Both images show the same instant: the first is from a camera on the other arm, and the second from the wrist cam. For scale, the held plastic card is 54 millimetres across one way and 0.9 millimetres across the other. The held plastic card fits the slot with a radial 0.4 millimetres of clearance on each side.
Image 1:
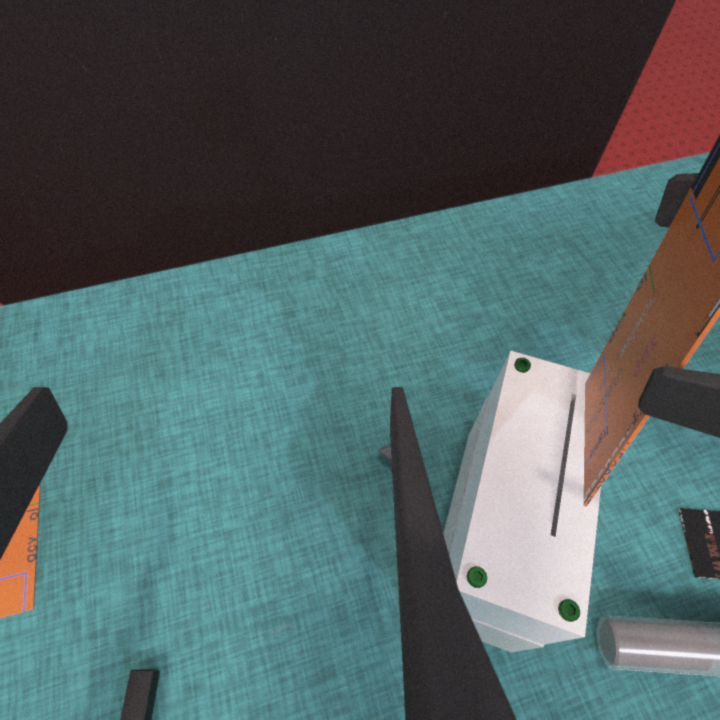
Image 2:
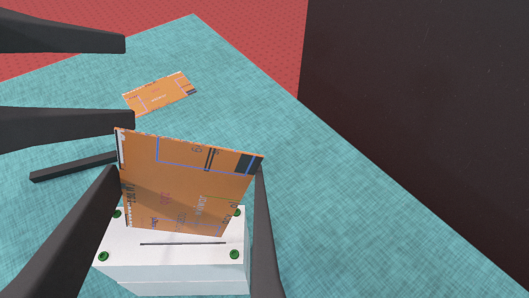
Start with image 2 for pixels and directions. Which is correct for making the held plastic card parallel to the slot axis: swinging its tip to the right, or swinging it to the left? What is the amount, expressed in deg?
Right, 18°
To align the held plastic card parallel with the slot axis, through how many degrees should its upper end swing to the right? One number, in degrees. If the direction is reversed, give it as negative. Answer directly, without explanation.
-18
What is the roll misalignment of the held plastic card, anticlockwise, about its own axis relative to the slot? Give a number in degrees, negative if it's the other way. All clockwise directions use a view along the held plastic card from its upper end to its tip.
-1
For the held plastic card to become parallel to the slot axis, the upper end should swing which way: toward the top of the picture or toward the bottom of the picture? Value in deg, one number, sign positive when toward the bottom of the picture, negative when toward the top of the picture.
+1
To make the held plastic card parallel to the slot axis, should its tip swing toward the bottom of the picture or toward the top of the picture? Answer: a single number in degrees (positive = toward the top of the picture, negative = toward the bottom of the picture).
+1
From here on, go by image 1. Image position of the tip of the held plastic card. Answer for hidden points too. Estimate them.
(585, 437)
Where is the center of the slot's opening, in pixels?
(564, 459)
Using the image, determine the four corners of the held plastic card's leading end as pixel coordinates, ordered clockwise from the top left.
(584, 386), (587, 386), (586, 503), (583, 502)
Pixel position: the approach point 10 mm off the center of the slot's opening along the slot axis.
(574, 449)
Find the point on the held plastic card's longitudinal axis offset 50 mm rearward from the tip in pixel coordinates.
(662, 310)
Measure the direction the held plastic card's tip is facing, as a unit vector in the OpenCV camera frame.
[-0.10, 0.75, 0.66]
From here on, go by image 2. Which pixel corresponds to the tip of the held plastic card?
(175, 231)
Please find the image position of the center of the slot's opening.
(183, 243)
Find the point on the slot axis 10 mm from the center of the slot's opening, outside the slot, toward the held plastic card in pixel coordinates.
(179, 237)
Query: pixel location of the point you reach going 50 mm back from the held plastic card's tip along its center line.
(184, 190)
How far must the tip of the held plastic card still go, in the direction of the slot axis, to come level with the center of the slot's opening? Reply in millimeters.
19.4 mm
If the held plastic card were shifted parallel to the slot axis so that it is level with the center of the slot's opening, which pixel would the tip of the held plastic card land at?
(182, 243)
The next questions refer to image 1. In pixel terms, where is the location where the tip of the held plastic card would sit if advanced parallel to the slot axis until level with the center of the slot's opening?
(564, 460)
